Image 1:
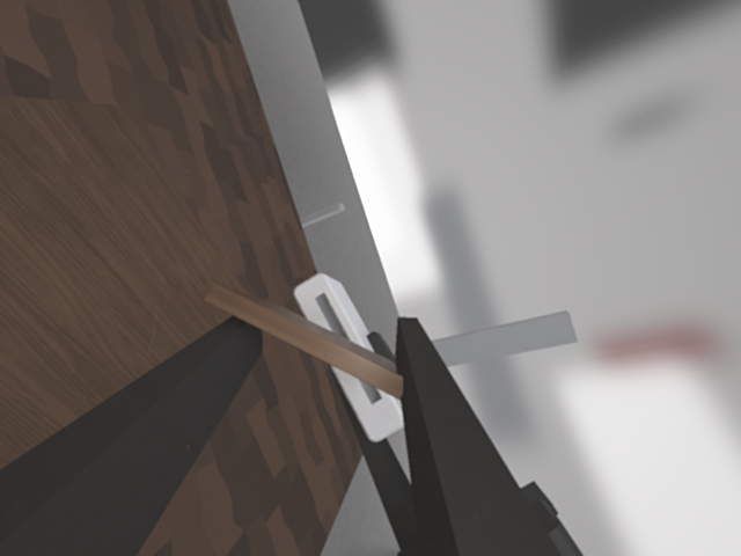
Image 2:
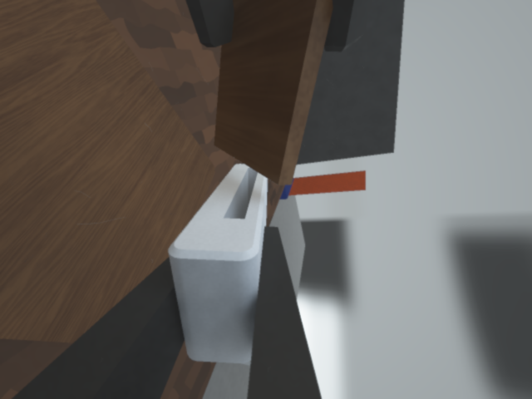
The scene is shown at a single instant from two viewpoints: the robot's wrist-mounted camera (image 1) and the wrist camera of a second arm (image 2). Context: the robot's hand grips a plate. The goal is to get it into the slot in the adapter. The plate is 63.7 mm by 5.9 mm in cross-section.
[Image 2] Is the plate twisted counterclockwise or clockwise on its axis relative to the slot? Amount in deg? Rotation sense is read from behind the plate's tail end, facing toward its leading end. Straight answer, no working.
counterclockwise, 34 degrees
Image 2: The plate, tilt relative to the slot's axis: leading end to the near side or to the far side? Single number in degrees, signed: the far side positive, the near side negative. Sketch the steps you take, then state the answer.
If it were straight, the plate would be seen about 78° from end-on
It's seen about 77° from end-on
Its tail end leans 78 - 77 = 1° to the near side, so its leading end points to the far side
=> 1
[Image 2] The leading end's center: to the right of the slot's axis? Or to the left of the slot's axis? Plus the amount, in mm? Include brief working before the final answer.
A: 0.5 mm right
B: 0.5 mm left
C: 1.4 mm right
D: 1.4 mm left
Leading end at [243, 160], slot at [246, 185]
Gap along the axis ≈ 9.6 mm
Pushed straight in, it lands at [243, 180]
Its miss has a component of 3.0 px left
Scale that way ≈ 2.17 px/mm
Offset = 3.0 / 2.17 = 1.4 mm
=> D
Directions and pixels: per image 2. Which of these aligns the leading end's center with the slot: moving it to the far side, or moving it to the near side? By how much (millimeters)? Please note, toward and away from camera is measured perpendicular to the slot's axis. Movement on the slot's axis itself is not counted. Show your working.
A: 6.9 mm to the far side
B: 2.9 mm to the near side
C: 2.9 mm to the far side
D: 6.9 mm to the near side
Image 2: leading end at [243, 160], slot at [246, 185]
Image 1: leading end at [333, 338], slot at [347, 346]
Let g be the gap along the axis, d the offset away from image 2's camera, and s the offset to the right in image 2
s ≈ -1.4 mm
In image 2 it looks 11.3 mm out along the axis: 0.95 g + 0.31 d = 11.3
In image 1 it looks -6.5 mm across the axis (down is positive): -0.98 d - 0.21 s = -6.5
Solving: g = 9.6 mm, d = 6.9 mm
=> D
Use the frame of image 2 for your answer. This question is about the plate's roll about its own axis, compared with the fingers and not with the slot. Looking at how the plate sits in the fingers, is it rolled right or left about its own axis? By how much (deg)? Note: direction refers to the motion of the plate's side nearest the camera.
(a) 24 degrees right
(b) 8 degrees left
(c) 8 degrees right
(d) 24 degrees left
d
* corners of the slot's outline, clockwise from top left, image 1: [314, 298], [324, 292], [382, 398], [371, 404]
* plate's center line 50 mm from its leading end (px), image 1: [313, 338]
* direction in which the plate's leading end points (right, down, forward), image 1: [0.00, 0.21, 0.98]
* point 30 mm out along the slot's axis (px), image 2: [246, 112]
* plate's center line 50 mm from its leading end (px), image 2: [261, 26]
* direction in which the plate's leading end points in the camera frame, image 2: [-0.17, 0.91, 0.38]
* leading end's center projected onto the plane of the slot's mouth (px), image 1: [337, 337]
